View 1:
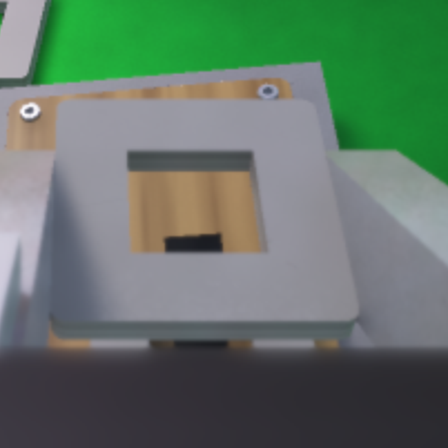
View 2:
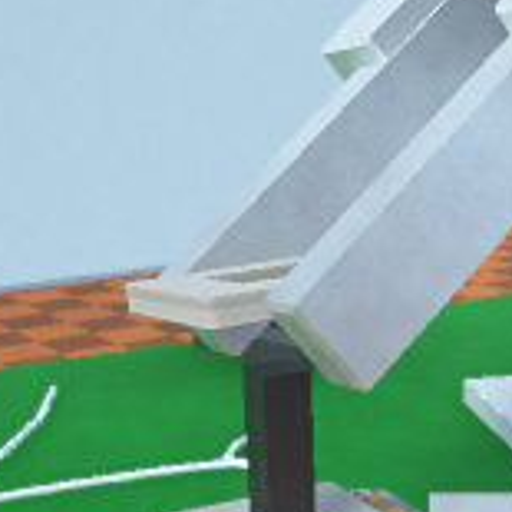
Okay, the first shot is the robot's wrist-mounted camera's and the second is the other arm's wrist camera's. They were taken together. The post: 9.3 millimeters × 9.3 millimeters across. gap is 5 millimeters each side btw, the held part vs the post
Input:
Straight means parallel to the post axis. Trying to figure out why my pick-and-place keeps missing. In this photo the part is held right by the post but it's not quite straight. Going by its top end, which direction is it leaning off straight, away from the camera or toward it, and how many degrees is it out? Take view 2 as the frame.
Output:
Away from the camera, 5°
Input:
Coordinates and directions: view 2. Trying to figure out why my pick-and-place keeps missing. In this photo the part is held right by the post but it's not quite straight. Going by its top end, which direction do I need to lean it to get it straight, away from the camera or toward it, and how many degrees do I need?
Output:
Toward the camera, 5°
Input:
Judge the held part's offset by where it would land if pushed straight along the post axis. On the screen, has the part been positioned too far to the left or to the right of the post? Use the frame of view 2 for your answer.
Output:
It has been positioned too far to the right.
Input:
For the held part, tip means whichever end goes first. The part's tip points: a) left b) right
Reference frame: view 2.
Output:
b
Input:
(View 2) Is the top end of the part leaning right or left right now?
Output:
Left
